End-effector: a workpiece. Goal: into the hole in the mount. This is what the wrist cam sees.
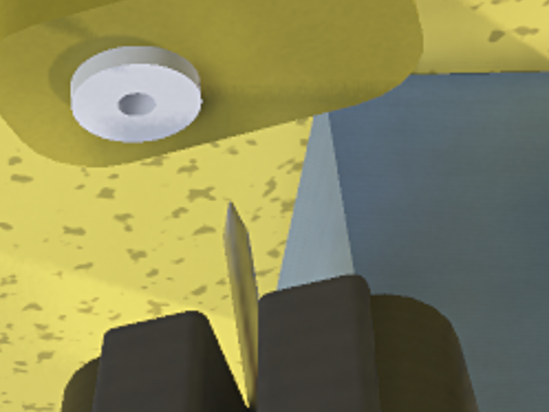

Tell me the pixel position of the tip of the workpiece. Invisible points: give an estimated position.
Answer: (230, 202)
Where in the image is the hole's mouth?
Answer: (136, 104)
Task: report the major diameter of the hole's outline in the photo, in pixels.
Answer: 38
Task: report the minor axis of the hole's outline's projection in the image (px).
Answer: 23
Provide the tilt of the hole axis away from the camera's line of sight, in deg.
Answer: 53
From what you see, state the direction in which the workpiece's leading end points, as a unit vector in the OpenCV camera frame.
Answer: [-0.15, -0.84, 0.53]
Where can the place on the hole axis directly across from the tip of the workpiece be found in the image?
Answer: (142, 192)
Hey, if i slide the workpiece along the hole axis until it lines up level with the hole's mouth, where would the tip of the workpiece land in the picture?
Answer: (221, 116)
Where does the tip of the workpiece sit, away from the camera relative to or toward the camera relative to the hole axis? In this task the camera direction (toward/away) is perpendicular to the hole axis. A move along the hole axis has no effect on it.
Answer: away
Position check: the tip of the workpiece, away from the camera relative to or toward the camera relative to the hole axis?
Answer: away
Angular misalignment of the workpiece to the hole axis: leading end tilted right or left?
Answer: left
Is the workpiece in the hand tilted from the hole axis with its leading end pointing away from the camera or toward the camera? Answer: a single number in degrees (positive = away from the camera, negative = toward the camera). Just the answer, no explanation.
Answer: +1
